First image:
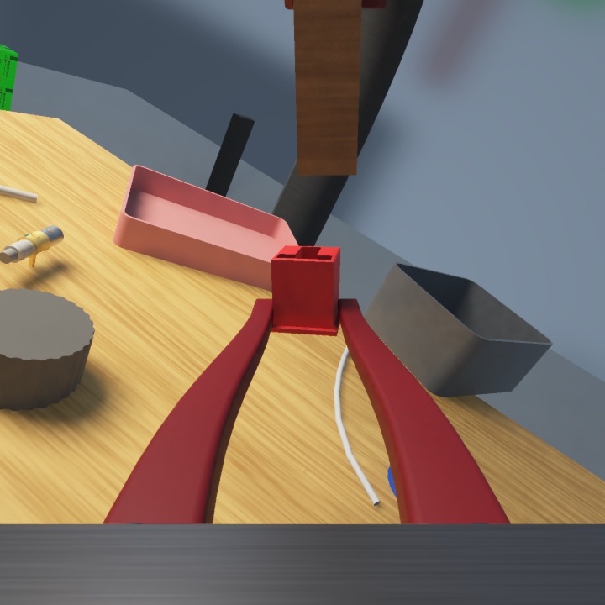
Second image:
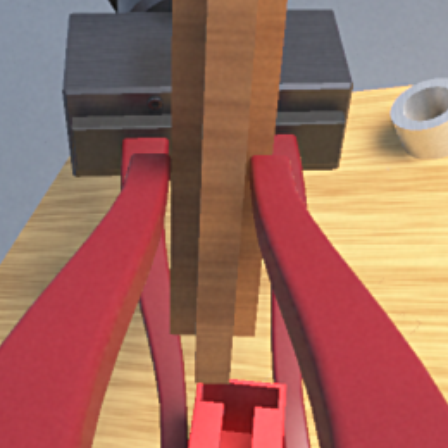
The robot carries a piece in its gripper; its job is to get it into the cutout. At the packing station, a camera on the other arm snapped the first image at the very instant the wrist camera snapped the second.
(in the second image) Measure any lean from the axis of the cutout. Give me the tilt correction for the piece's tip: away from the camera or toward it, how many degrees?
Away from the camera, 6°

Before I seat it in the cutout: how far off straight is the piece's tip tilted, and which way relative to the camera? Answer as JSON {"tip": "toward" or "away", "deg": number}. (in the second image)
{"tip": "toward", "deg": 6}

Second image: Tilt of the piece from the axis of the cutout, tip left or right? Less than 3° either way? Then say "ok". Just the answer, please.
ok

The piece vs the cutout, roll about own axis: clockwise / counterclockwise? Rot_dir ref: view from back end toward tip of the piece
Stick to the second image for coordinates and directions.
counterclockwise

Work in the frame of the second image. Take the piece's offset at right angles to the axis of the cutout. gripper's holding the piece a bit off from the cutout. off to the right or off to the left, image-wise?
to the left
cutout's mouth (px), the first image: (307, 252)
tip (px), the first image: (327, 170)
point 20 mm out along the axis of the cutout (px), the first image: (307, 191)
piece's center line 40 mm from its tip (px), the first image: (328, 20)
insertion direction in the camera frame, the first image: [0.00, 0.94, 0.35]
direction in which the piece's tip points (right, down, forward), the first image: [0.02, 0.90, 0.44]
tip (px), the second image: (212, 348)
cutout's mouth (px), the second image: (238, 418)
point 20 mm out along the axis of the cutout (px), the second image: (242, 368)
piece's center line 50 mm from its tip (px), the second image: (222, 151)
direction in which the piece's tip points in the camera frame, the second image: [-0.04, 0.77, 0.63]
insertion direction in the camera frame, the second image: [-0.03, 0.70, 0.71]
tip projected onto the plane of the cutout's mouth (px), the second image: (209, 416)
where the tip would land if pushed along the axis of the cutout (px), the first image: (326, 252)

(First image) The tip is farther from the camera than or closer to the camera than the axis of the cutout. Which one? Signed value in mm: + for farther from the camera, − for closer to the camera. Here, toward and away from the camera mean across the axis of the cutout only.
0
